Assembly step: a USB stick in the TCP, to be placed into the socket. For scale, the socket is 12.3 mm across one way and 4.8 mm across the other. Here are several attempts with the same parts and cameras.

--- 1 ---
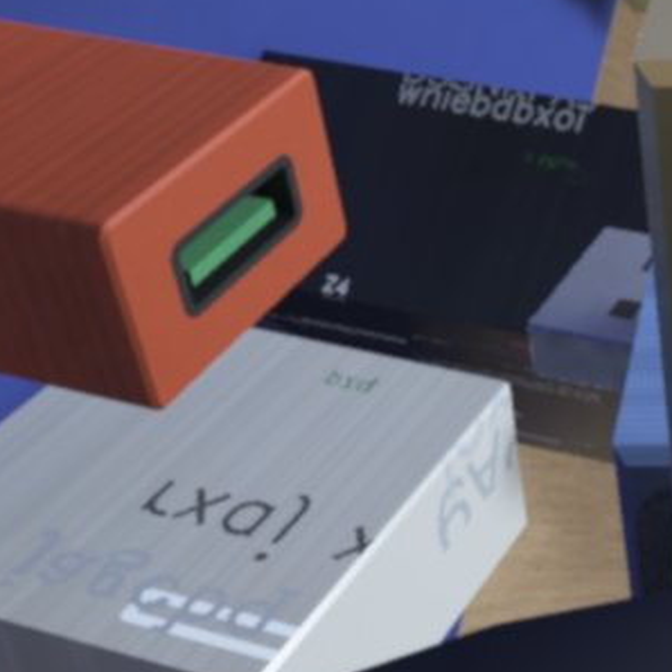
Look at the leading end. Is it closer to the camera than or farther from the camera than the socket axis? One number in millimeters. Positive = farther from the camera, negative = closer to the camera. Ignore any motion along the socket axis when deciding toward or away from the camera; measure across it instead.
0.0

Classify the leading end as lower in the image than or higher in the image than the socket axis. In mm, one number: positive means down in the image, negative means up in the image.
0.0

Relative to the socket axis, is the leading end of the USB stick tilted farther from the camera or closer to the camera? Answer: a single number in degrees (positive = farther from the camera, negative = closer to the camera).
0.0

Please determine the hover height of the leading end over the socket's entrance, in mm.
26.9 mm

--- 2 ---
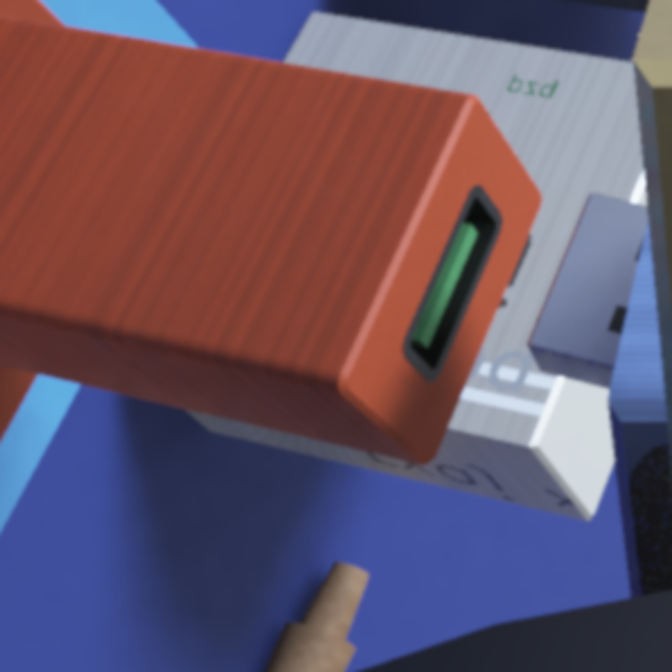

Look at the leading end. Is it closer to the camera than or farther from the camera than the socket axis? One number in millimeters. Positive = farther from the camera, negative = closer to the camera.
-5.6

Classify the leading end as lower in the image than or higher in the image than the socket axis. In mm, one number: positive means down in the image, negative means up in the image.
-1.7

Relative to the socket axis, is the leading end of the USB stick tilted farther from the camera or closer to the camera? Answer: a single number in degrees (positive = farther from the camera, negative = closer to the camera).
-7.3

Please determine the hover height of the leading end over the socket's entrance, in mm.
11.0 mm

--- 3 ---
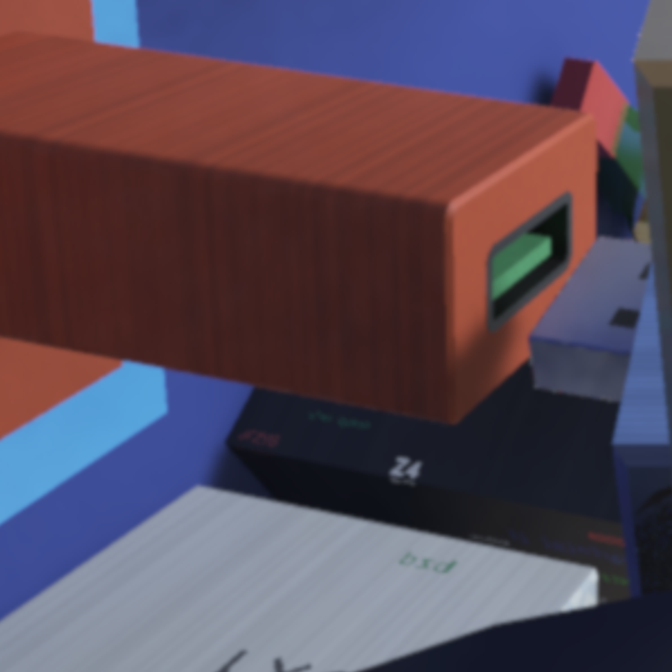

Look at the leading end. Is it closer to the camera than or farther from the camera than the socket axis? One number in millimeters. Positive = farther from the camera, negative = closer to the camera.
-4.2

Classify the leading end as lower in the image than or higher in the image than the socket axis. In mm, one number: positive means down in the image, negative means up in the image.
3.1

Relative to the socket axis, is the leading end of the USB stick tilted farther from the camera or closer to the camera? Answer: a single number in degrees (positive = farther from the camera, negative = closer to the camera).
0.4

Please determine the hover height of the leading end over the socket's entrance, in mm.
5.1 mm

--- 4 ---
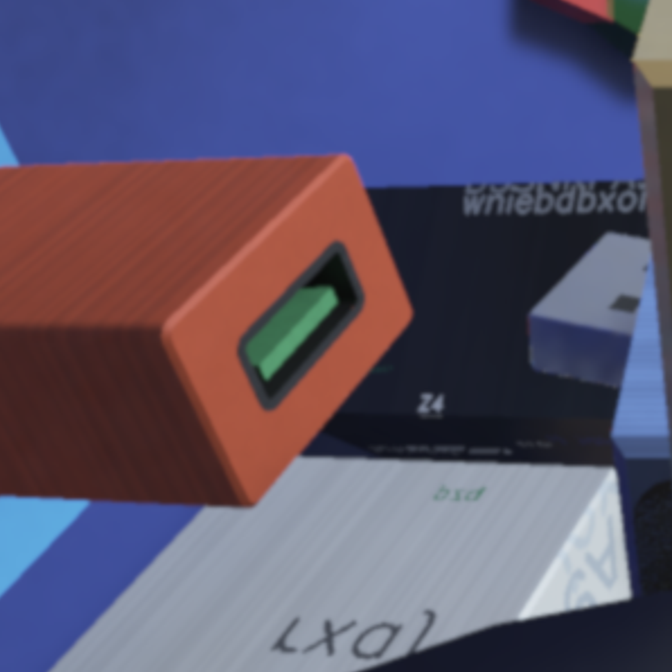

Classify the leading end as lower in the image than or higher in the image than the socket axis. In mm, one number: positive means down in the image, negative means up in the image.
-1.8

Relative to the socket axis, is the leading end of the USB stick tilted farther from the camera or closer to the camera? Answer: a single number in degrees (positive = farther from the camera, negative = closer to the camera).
-4.0

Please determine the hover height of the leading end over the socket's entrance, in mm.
22.1 mm

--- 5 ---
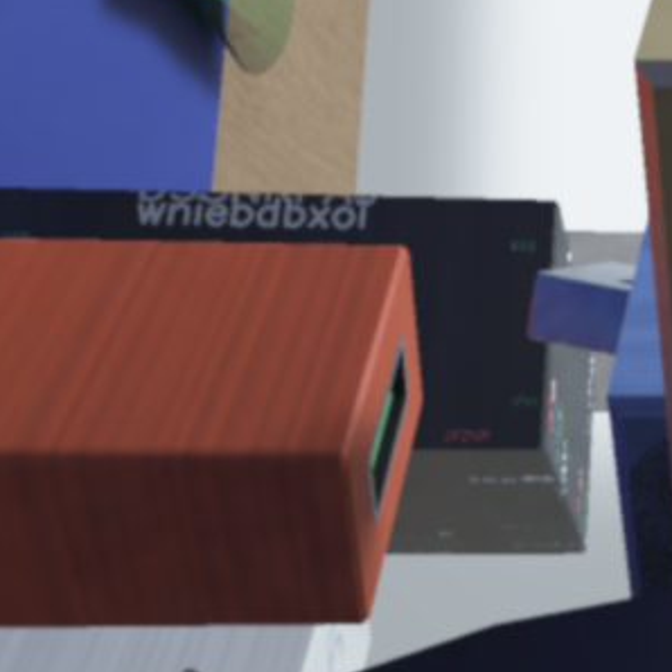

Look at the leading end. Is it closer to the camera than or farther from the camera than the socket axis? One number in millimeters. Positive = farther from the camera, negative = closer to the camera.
-6.9

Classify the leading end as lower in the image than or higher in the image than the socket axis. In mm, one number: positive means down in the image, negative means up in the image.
-9.2

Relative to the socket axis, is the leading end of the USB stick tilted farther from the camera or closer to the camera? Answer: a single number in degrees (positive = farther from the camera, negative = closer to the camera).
20.2

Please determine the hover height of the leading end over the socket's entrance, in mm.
13.0 mm

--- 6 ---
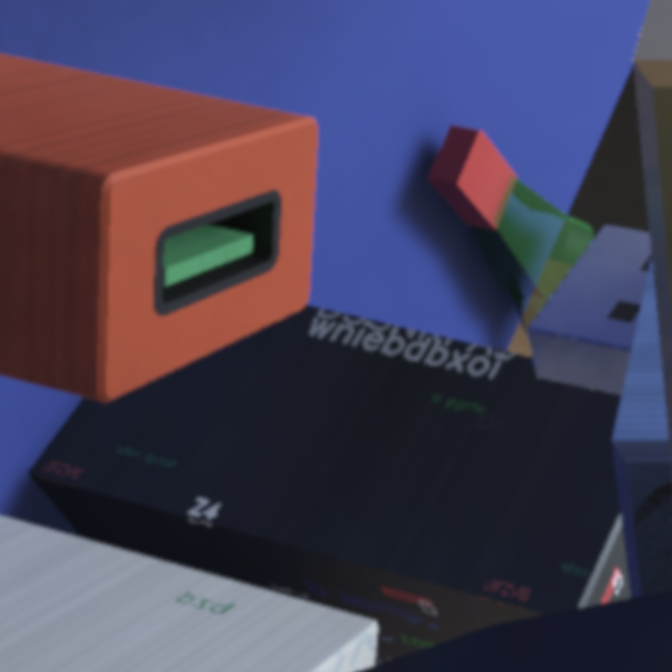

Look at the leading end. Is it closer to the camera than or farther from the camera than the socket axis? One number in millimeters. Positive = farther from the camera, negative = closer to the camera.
0.6

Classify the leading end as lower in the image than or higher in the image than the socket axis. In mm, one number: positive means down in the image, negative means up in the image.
-2.1

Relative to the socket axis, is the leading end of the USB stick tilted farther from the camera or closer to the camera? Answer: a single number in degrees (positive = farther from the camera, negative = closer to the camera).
2.3

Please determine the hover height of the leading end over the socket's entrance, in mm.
27.0 mm

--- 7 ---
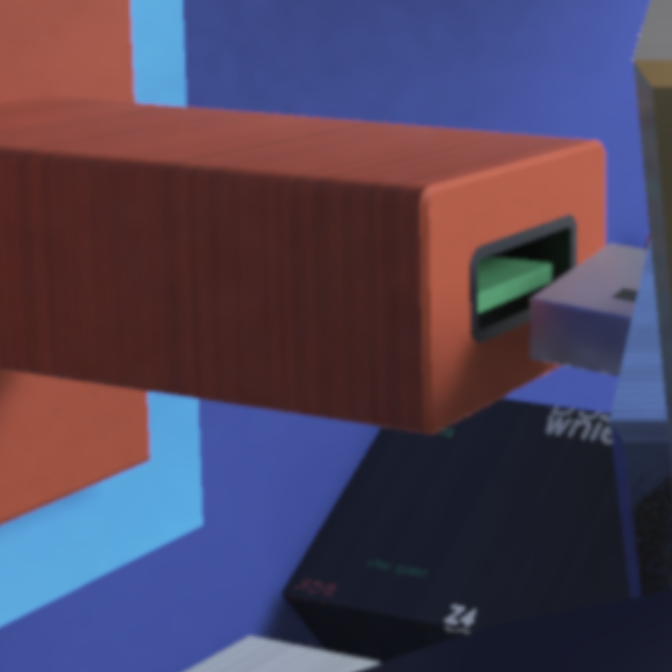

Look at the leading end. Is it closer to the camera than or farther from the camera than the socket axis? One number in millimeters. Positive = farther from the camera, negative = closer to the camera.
1.6

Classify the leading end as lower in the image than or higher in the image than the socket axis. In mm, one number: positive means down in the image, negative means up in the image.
1.2

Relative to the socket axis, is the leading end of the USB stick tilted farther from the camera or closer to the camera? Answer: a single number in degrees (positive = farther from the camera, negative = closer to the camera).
-3.8

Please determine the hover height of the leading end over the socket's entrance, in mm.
2.7 mm

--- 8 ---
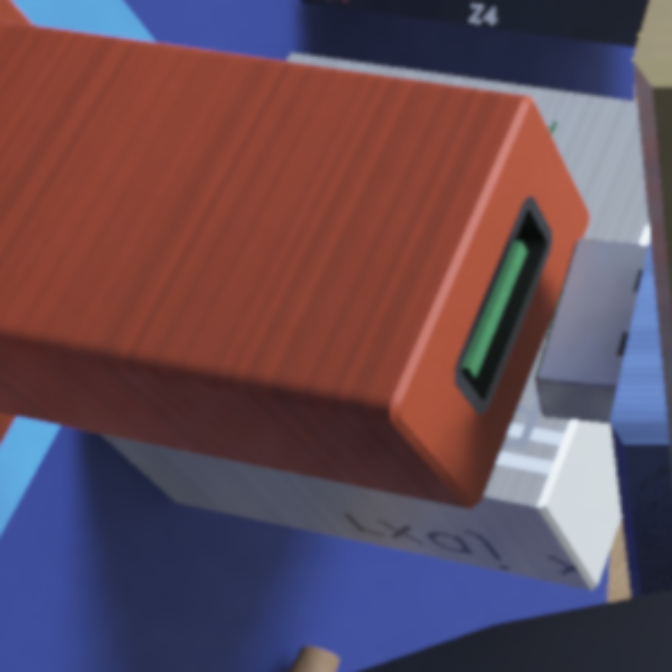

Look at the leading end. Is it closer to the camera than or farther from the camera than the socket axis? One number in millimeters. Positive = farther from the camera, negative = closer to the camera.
1.7

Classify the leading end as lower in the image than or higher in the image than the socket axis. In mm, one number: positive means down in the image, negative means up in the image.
0.8

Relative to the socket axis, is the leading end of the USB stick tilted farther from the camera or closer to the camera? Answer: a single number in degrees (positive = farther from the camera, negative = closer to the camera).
-10.1

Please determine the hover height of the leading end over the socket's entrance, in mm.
3.3 mm
